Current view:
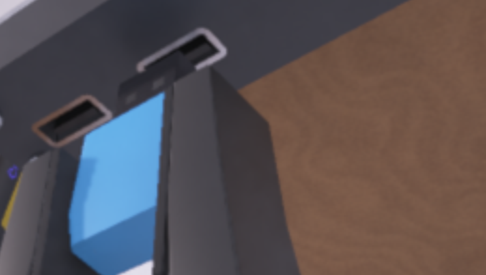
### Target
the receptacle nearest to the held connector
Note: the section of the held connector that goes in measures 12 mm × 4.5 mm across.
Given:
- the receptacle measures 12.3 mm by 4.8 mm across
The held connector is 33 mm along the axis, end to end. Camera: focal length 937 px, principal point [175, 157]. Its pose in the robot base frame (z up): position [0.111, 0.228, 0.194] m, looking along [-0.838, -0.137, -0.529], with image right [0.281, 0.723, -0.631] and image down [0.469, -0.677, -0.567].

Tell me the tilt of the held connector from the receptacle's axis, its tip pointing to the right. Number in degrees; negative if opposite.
0
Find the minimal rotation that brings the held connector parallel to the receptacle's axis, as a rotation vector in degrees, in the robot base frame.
[1, 1, -1]
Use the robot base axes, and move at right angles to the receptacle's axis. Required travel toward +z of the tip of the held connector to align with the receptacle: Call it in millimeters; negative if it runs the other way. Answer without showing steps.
-2
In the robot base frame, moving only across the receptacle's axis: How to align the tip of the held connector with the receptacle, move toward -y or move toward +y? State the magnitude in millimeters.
+y, 2 mm
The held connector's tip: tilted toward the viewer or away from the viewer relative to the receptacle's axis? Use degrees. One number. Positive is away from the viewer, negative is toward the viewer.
2
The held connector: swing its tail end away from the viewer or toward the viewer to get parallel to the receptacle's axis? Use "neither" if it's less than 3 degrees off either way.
neither
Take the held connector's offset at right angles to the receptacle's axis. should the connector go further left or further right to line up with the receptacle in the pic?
further right
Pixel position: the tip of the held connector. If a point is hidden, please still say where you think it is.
[157, 76]
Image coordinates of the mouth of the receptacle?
[181, 59]
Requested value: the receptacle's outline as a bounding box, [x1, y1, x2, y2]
[141, 32, 221, 85]
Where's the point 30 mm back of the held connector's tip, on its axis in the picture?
[136, 223]
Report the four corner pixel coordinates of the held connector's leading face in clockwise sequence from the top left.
[118, 83], [179, 48], [197, 68], [137, 101]
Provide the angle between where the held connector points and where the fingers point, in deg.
4 degrees
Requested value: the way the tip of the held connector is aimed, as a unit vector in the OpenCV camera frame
[0.08, -0.71, 0.70]
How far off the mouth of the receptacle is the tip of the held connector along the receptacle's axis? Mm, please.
4 mm
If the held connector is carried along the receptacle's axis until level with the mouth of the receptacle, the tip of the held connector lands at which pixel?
[160, 58]
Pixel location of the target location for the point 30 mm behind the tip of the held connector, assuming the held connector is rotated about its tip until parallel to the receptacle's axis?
[135, 227]
